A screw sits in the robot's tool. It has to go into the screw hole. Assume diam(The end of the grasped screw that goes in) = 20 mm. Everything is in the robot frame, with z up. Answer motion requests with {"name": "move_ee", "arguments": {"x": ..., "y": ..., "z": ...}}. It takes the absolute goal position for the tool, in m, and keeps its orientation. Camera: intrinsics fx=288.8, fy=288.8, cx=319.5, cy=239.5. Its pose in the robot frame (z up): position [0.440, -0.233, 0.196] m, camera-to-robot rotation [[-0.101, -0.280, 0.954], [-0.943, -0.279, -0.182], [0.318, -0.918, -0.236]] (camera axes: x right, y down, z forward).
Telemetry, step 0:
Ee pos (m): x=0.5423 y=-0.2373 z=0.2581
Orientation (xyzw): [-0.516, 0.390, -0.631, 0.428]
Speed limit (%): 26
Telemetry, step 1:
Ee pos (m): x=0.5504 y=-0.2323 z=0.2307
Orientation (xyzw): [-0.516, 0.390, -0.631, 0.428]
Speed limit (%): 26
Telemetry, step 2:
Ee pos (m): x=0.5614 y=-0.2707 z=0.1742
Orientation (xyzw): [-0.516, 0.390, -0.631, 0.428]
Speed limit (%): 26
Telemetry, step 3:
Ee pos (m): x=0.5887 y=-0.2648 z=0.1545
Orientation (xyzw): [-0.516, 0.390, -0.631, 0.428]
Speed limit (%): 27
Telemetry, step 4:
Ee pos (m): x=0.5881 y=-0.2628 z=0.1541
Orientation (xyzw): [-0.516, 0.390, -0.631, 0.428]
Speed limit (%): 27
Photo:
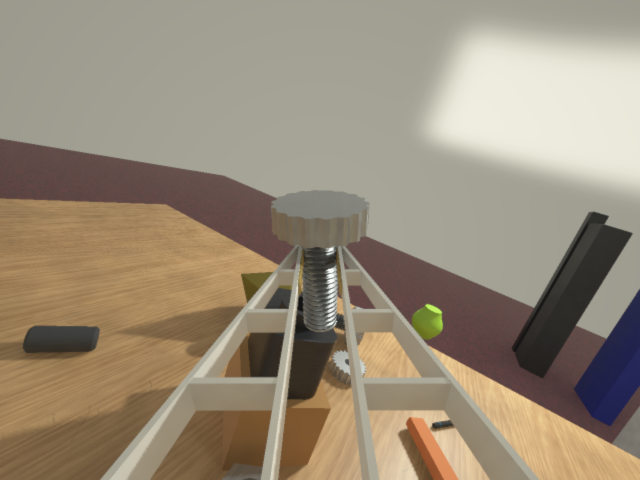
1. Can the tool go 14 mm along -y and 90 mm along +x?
{"name": "move_ee", "arguments": {"x": 0.6781, "y": -0.2768, "z": 0.1541}}
